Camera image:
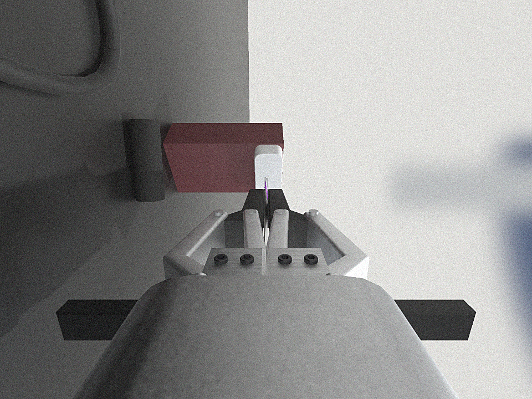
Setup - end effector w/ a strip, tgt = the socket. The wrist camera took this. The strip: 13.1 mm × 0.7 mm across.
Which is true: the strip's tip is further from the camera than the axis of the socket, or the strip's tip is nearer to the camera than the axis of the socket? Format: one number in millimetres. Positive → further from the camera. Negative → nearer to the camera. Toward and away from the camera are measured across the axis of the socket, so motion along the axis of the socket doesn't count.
-13
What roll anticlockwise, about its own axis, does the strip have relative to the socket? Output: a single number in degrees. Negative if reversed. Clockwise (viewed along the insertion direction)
6
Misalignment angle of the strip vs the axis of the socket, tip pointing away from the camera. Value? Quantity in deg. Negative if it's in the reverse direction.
-2
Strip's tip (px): [266, 184]
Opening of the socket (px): [266, 185]
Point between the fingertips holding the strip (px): [266, 201]
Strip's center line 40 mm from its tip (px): [265, 233]
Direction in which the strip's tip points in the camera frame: [0.01, -0.73, 0.68]
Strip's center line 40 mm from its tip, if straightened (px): [266, 232]
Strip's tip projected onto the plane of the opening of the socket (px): [266, 171]
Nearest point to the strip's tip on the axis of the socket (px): [266, 197]
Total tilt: 2 deg
